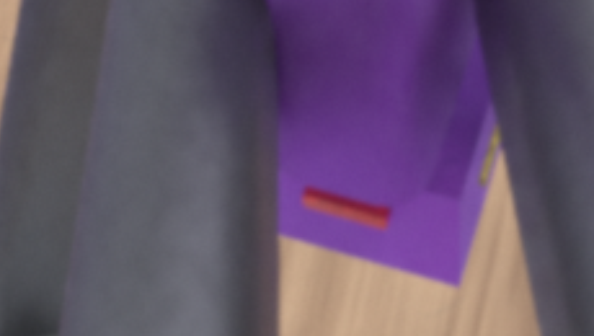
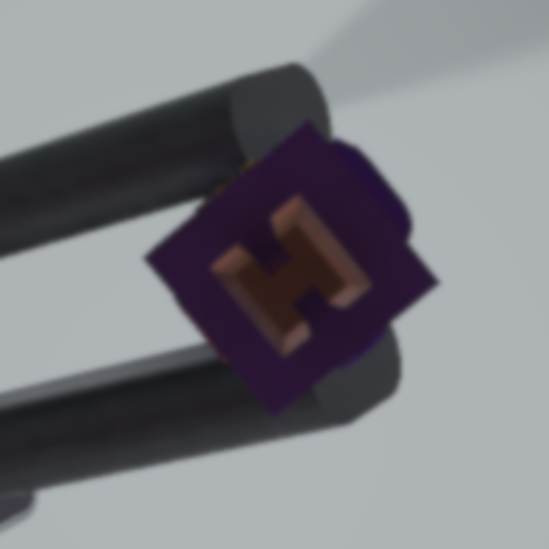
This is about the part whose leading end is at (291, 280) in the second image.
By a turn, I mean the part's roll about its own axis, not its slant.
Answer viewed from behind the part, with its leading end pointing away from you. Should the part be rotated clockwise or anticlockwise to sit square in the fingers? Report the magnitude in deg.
22.1° anticlockwise

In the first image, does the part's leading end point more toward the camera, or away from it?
away
